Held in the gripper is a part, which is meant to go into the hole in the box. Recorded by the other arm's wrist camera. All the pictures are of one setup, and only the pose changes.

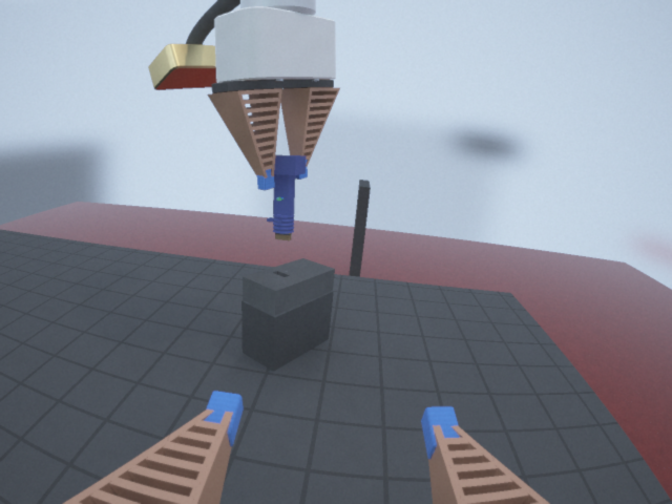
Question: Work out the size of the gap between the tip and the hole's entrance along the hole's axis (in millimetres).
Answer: 26.2 mm

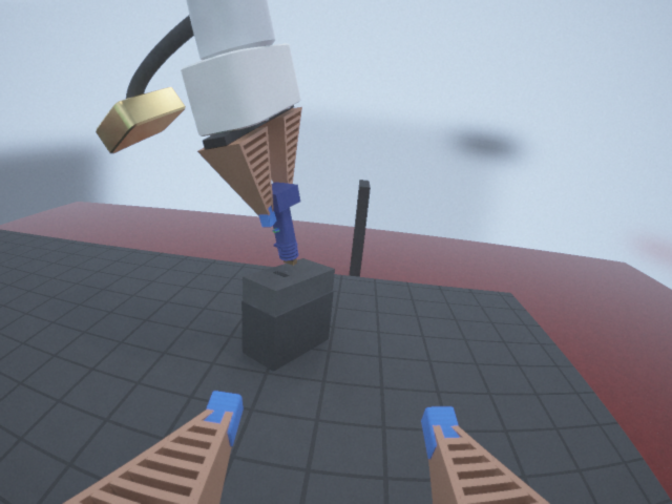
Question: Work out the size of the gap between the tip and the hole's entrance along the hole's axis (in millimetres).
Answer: 6.0 mm

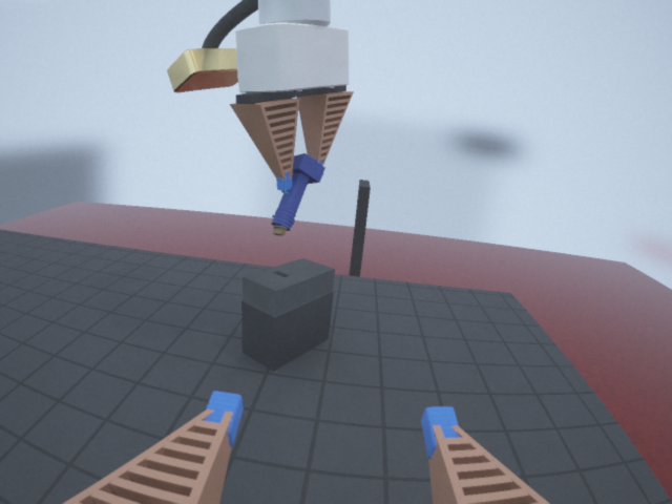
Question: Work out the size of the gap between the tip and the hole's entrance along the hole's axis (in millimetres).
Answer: 29.6 mm

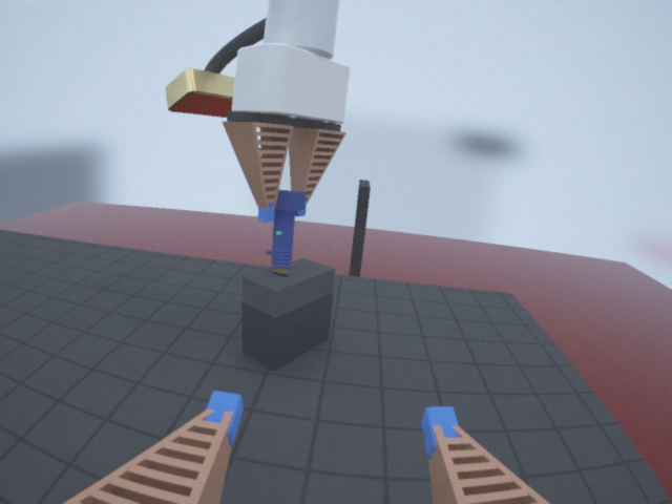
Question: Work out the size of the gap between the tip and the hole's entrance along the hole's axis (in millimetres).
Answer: 1.4 mm

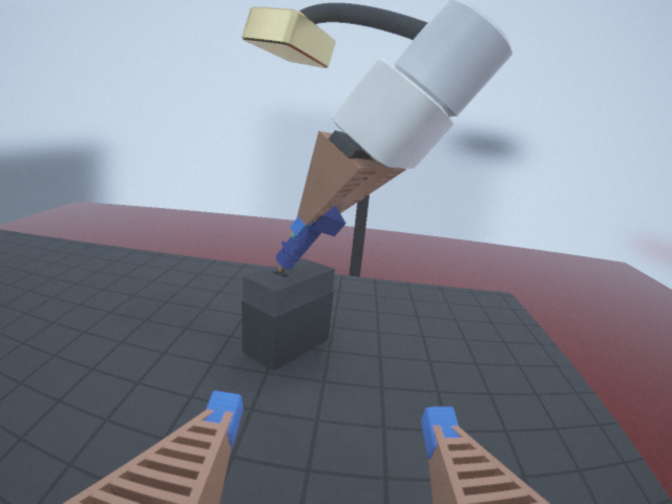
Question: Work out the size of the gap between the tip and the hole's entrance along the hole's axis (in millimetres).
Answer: 6.0 mm

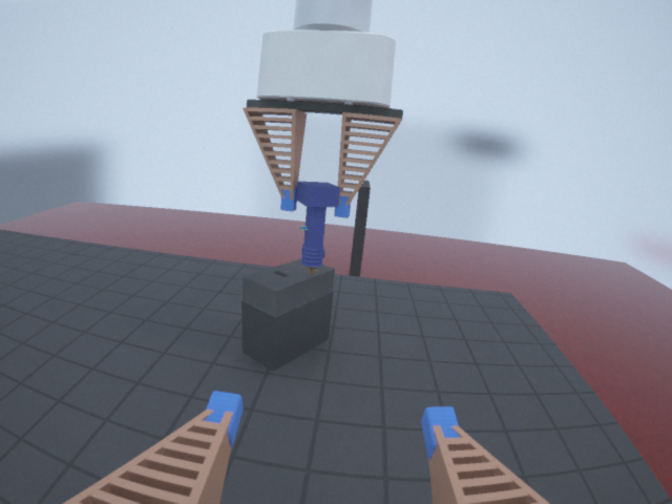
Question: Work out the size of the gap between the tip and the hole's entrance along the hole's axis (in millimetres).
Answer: 10.6 mm

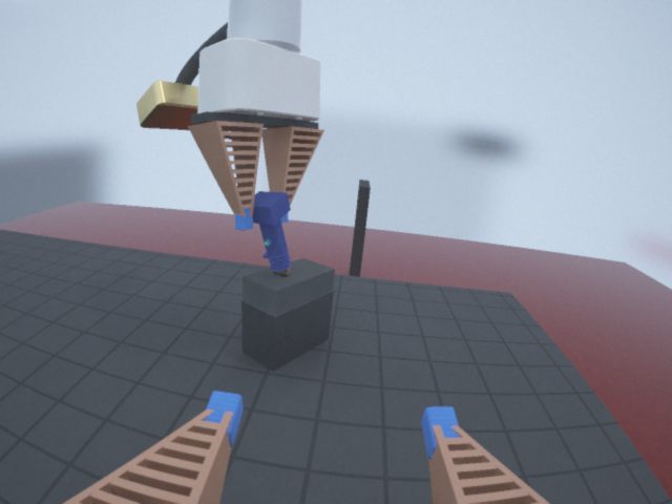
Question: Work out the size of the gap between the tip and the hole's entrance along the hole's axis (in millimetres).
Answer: 2.1 mm

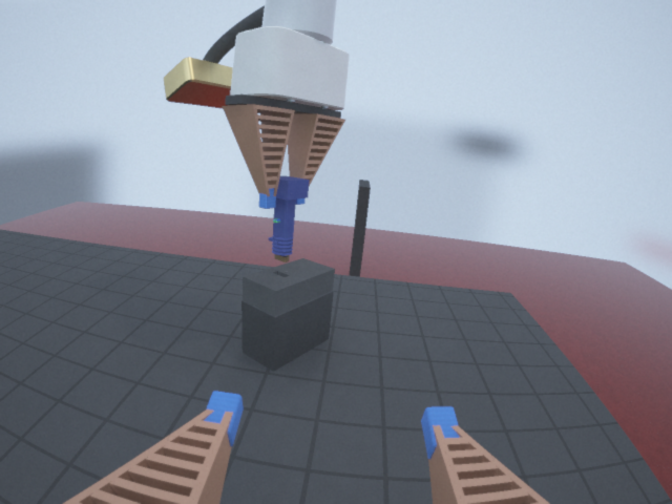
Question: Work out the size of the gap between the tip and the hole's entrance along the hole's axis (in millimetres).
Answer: 10.8 mm
